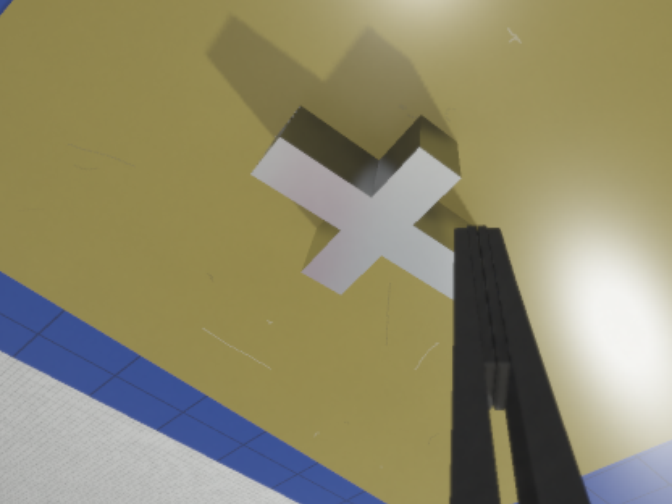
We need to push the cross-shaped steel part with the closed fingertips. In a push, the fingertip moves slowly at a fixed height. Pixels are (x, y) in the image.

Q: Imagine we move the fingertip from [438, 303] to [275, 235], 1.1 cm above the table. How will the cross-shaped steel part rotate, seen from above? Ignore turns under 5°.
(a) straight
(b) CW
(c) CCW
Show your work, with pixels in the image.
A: In the image, it goes mostly left.
The center of mass is at [380, 206].
The push's line passes below the center of mass.
Pushing left, below the center of mass, turns it clockwise.
Answer: b
